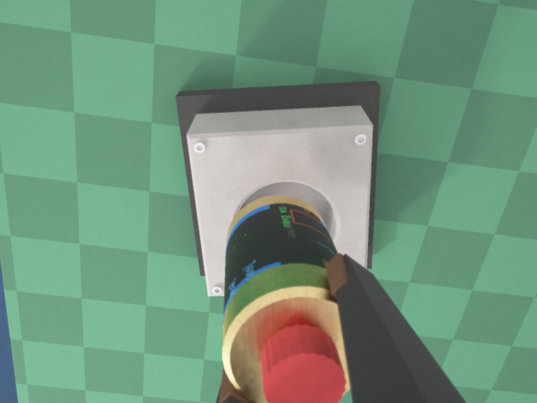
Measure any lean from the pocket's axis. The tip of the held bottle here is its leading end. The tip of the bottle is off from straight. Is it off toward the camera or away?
away
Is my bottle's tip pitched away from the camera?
Yes.
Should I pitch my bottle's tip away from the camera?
No.
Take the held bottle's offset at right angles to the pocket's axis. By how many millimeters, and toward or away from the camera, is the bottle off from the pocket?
7.0 mm toward the camera.
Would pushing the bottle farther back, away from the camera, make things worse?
No
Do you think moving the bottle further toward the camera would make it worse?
Yes
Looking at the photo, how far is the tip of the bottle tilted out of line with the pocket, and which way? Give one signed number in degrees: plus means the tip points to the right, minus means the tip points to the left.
-4°
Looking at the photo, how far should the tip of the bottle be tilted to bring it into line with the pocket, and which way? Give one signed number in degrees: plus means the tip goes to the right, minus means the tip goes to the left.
4°
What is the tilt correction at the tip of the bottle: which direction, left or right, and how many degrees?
Right, 4°
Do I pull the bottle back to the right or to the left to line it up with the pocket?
right
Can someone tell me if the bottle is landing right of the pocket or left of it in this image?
It's landing left of it.
